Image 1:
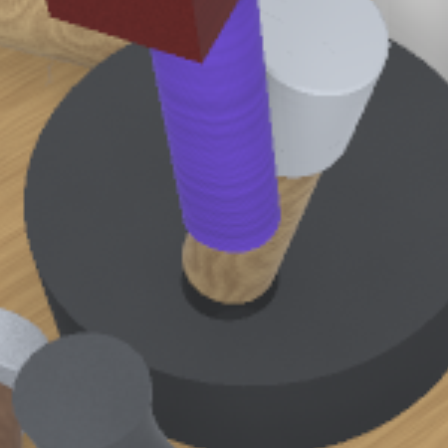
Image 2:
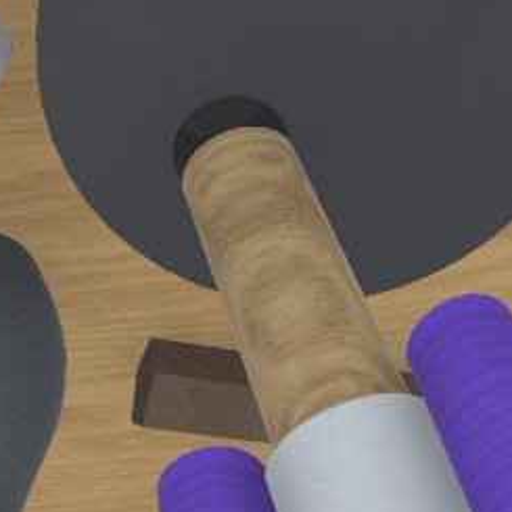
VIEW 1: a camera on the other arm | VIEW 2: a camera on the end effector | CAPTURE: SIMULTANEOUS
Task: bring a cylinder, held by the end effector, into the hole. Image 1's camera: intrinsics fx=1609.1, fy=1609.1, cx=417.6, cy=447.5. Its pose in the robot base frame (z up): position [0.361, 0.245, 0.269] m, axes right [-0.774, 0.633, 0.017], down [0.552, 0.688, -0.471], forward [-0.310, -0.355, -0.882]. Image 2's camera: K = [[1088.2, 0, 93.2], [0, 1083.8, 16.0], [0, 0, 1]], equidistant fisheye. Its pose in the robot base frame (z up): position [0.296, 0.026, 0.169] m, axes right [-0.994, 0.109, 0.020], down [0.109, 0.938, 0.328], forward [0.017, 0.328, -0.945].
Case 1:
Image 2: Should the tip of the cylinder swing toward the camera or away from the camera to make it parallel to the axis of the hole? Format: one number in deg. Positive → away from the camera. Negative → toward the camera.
16
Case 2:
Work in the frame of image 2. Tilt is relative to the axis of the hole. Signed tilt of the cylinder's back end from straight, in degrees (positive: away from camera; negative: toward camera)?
+16°
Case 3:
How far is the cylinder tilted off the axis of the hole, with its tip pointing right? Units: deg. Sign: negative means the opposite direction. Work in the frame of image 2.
-4
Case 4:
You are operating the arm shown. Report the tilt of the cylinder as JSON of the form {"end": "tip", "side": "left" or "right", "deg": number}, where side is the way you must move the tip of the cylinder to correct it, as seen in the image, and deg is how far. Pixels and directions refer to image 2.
{"end": "tip", "side": "right", "deg": 4}
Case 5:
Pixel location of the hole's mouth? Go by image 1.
(230,279)
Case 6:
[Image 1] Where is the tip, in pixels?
(227,265)
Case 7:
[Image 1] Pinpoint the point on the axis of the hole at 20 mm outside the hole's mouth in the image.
(220,212)
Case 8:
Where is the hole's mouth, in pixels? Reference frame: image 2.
(232,150)
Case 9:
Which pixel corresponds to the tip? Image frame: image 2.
(235,163)
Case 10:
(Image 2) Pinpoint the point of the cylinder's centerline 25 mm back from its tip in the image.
(287,289)
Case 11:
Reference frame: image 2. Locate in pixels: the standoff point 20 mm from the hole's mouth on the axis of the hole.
(252,217)
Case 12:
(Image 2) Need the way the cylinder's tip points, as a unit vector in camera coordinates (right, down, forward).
[-0.17, -0.54, 0.82]
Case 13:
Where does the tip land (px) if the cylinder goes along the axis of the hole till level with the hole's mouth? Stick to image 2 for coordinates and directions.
(231,150)
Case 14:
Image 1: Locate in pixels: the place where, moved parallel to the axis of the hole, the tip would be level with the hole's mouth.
(229,279)
